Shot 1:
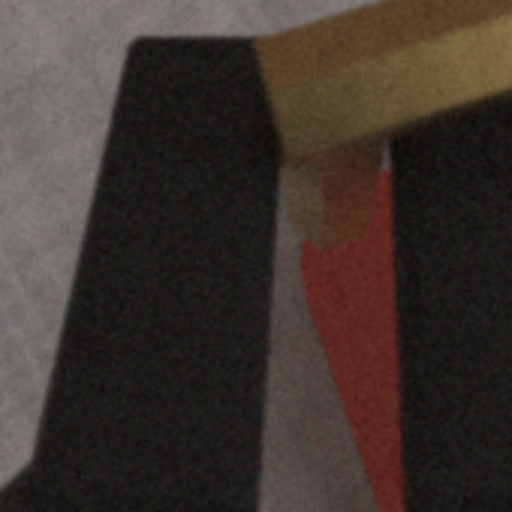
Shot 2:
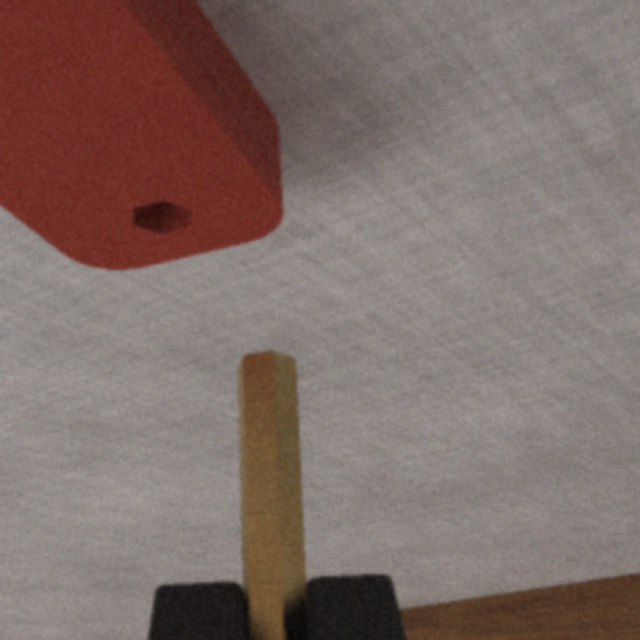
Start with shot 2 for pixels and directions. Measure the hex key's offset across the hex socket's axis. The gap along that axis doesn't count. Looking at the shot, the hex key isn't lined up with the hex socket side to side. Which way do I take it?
Left

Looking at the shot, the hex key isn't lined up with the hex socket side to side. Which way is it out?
Right

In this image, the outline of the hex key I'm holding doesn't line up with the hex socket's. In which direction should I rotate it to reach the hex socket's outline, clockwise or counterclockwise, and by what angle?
Counterclockwise, 4.0°.

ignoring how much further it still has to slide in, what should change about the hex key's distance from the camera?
make it closer

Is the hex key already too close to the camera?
No

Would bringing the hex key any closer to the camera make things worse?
No
